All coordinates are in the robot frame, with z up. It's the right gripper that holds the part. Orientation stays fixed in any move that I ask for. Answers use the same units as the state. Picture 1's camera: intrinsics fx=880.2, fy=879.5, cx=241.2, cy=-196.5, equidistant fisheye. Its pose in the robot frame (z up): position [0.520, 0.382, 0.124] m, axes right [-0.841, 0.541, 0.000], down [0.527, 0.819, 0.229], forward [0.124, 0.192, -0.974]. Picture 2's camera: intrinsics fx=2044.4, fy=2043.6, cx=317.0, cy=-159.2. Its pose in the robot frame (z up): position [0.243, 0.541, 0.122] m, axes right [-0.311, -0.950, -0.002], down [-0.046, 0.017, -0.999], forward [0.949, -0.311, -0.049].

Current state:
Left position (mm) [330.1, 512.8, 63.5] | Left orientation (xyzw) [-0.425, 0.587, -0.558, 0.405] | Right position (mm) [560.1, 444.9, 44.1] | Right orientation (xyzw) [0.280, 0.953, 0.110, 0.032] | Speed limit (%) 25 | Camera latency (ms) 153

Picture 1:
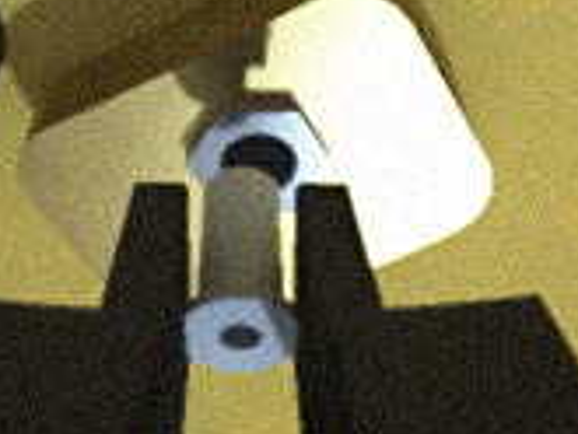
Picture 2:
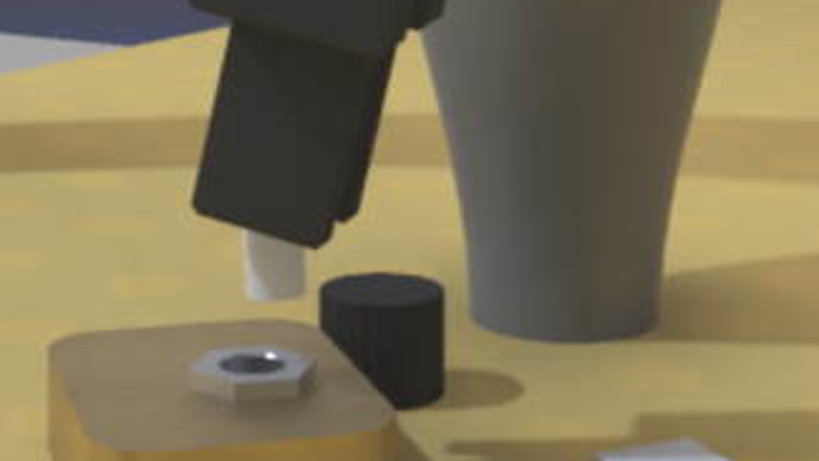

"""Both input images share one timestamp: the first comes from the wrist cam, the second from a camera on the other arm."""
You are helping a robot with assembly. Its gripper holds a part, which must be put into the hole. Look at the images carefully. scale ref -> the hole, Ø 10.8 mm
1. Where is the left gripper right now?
[330.1, 512.8, 63.5]
